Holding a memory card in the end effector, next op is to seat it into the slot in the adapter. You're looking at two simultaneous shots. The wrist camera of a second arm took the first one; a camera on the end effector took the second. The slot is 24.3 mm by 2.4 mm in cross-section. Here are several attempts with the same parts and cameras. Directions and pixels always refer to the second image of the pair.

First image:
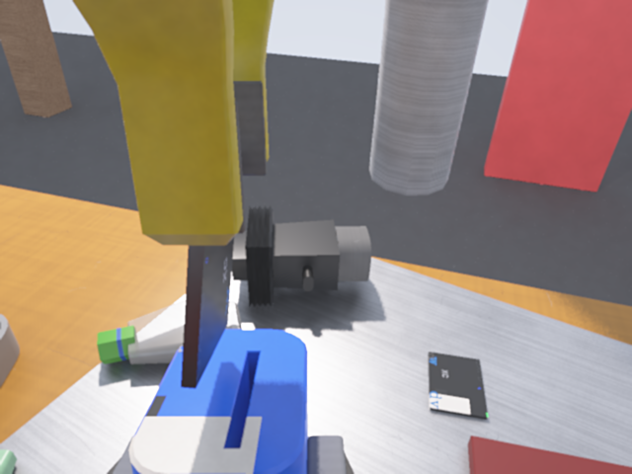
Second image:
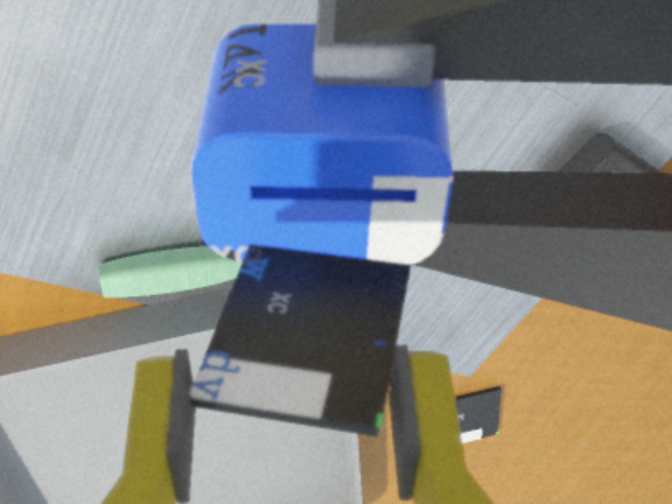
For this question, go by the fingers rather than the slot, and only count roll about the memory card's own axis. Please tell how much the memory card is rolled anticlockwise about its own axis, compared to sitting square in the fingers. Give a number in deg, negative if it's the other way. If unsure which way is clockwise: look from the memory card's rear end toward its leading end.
-0.9
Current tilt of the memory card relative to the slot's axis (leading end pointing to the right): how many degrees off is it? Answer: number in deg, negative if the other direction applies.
8.7
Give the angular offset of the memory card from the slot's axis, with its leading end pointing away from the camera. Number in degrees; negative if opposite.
5.8
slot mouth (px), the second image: (332, 195)
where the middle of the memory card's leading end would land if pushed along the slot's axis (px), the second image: (330, 223)

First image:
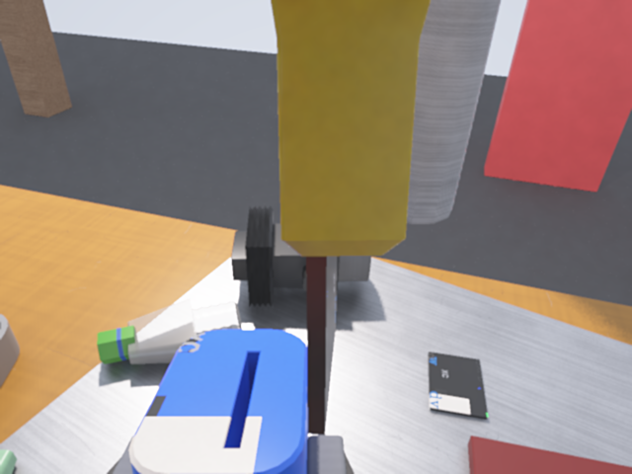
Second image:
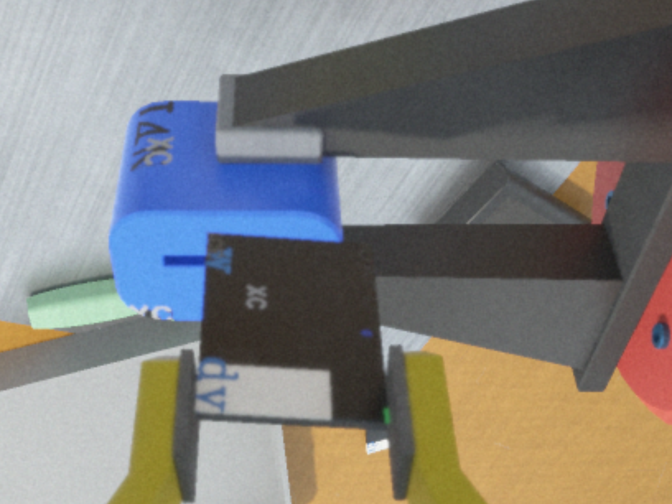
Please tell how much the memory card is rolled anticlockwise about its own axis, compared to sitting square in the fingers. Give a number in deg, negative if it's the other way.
-7.3
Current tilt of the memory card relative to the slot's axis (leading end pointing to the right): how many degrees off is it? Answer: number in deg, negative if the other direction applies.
0.0
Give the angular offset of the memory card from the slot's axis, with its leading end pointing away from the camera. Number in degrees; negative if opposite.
0.0
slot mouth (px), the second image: (237, 261)
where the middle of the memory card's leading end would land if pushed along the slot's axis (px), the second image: (288, 199)

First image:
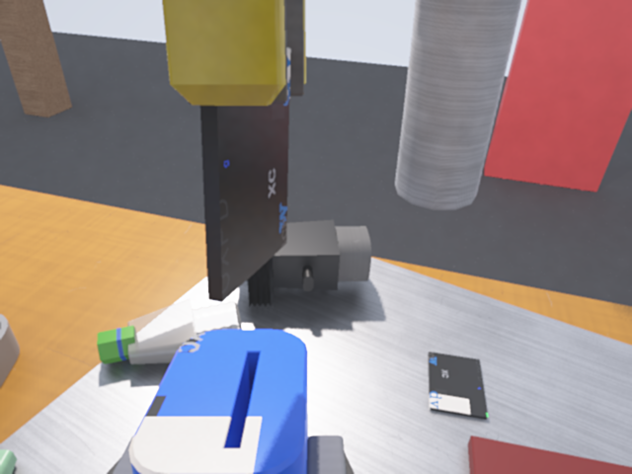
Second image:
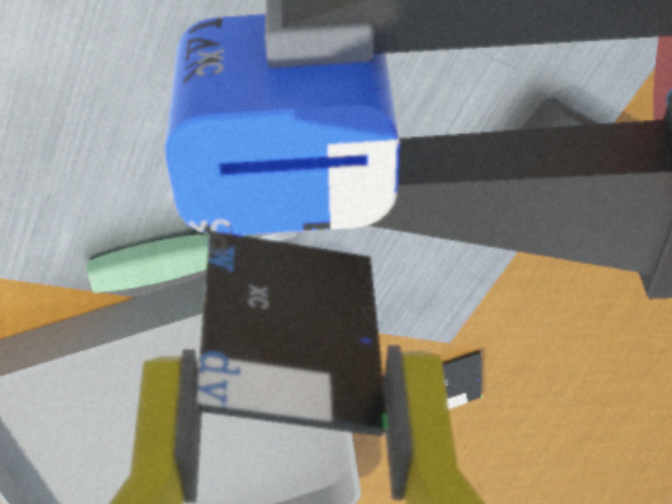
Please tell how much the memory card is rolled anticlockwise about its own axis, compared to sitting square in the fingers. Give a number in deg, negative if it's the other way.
-13.7
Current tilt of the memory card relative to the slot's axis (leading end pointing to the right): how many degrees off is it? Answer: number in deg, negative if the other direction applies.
0.2
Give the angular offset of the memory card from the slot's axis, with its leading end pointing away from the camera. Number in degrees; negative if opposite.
2.3
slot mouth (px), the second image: (293, 165)
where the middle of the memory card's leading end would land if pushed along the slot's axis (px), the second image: (288, 153)

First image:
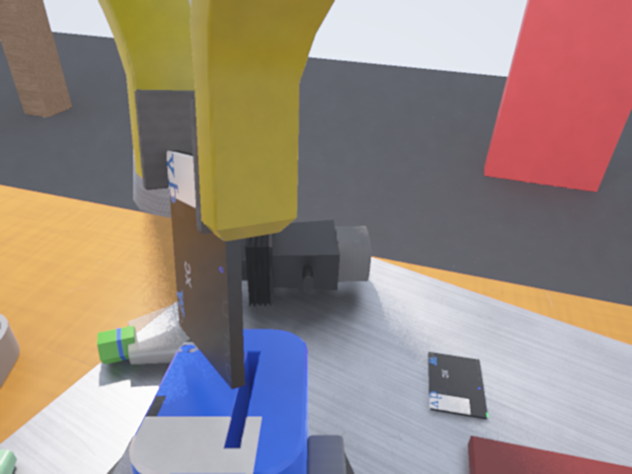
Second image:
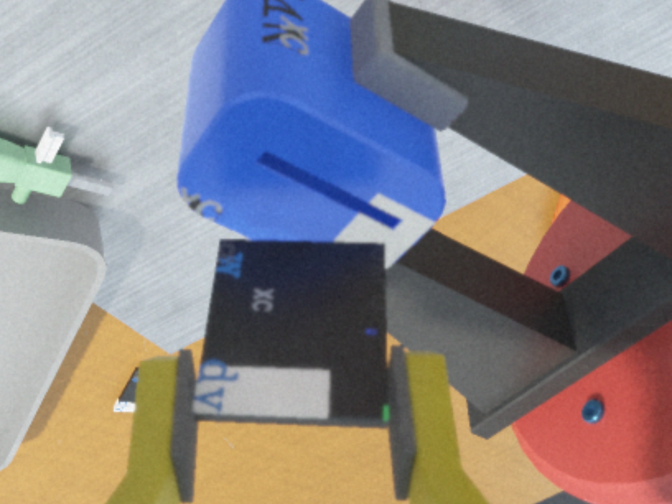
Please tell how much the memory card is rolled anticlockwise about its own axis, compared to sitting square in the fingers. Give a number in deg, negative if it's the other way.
-0.1
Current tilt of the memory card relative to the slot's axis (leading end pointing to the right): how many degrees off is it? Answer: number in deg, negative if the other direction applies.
2.9
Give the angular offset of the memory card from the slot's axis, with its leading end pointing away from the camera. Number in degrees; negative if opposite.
2.8
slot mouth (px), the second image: (331, 192)
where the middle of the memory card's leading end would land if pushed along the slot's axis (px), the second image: (301, 213)

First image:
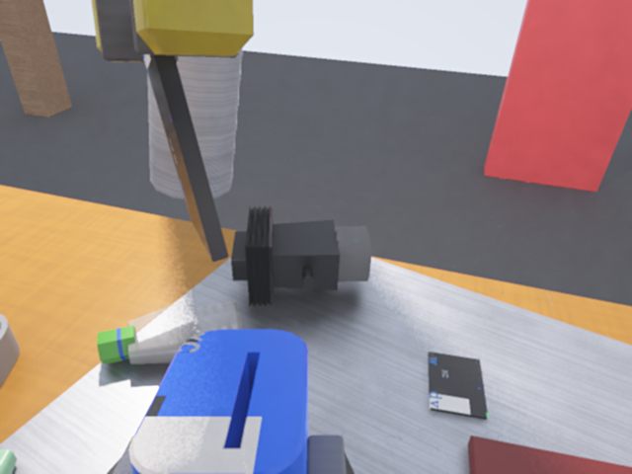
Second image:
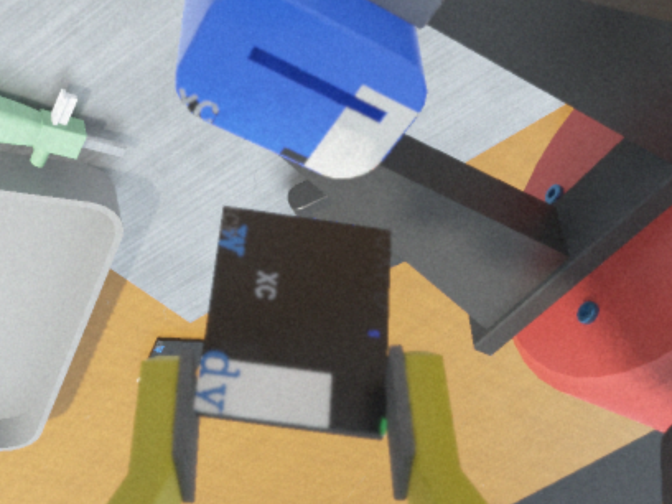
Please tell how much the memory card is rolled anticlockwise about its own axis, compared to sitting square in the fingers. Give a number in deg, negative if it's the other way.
-8.8
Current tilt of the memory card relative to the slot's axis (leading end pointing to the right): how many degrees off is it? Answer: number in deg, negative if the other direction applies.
5.2
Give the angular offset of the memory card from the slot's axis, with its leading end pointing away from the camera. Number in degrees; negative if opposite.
-9.3
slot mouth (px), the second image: (318, 86)
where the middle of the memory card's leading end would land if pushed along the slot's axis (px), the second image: (303, 105)
